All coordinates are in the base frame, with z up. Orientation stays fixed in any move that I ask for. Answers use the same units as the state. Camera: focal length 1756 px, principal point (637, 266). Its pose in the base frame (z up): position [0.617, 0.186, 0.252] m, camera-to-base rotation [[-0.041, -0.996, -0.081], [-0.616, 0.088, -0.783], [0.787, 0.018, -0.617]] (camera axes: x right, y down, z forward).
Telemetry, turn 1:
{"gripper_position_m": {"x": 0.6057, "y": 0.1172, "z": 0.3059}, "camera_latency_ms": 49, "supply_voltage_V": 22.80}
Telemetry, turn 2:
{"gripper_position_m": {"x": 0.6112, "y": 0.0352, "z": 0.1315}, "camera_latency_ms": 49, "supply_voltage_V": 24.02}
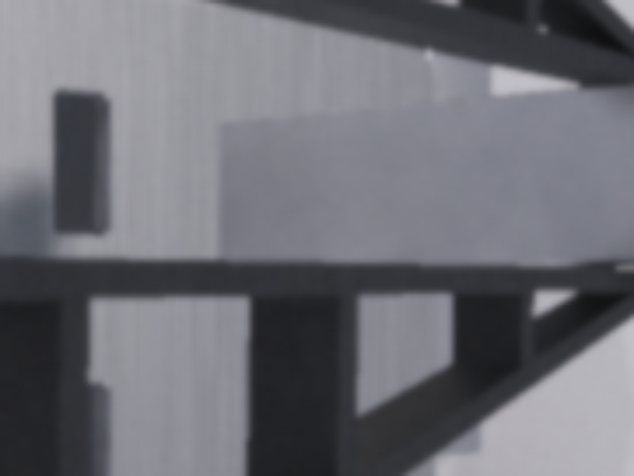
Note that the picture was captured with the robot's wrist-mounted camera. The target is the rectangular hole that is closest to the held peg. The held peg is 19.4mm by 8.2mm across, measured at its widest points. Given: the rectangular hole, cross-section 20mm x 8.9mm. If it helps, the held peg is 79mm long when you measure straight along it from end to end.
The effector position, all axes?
{"x": 0.6112, "y": 0.0352, "z": 0.1315}

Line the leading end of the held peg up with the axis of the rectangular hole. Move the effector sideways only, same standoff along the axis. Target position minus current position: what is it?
{"x": 0.0051, "y": -0.0005, "z": 0.0000}

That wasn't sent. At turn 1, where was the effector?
{"x": 0.6057, "y": 0.1172, "z": 0.3059}

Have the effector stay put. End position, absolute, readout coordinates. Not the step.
{"x": 0.6112, "y": 0.0352, "z": 0.1315}
